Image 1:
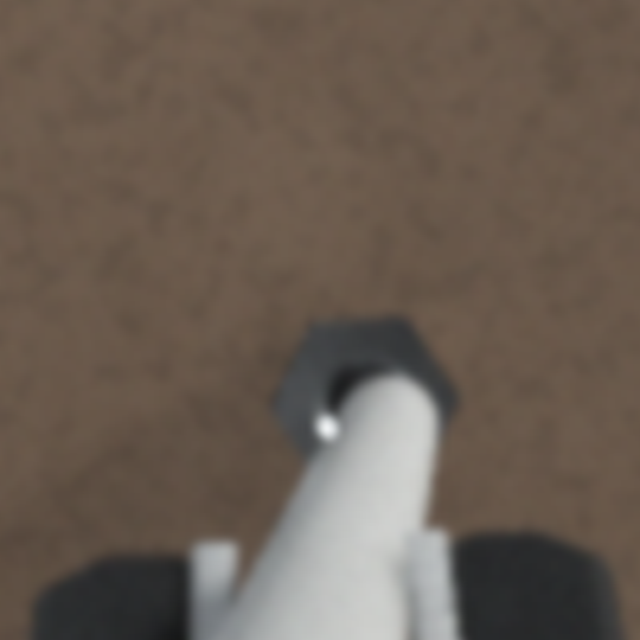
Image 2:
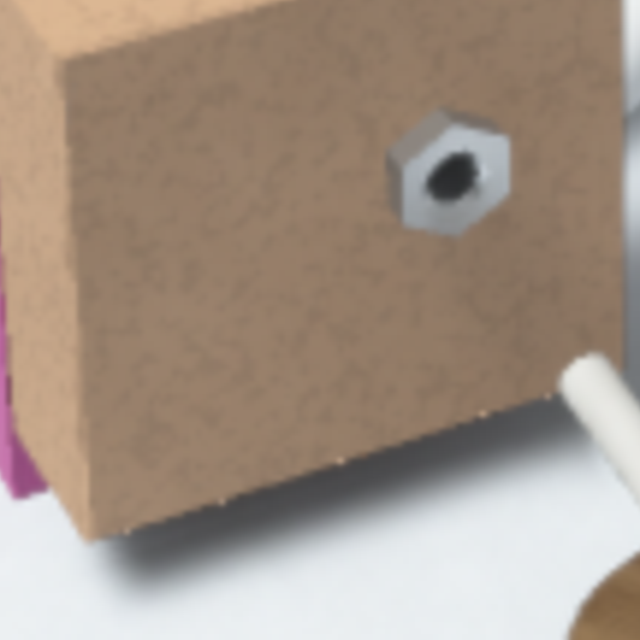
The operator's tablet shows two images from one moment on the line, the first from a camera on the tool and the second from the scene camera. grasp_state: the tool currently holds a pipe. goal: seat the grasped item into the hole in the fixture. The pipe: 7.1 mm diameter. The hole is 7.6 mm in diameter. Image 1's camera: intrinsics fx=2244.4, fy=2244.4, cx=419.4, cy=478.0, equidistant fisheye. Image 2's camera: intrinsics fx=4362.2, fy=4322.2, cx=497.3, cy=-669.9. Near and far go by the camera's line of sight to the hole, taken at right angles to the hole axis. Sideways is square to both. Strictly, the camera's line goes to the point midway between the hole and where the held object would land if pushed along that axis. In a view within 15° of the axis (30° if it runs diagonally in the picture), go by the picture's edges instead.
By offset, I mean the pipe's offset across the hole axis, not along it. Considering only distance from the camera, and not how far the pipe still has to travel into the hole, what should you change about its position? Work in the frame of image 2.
Move it farther from the camera
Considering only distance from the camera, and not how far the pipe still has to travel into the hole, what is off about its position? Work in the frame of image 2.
It is too close to the camera
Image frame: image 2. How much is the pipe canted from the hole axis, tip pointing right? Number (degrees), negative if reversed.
3
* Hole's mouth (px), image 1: (365, 404)
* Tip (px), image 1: (388, 425)
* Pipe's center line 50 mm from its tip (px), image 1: (352, 534)
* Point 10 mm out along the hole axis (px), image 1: (369, 417)
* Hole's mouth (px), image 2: (455, 181)
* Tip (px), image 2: (585, 378)
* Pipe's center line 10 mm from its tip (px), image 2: (621, 429)
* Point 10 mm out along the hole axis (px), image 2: (489, 221)
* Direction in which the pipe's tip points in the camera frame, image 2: [-0.42, -0.44, 0.79]
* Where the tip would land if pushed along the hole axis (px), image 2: (429, 186)
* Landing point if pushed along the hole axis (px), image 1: (368, 363)
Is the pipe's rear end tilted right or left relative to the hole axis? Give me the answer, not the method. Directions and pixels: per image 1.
Left
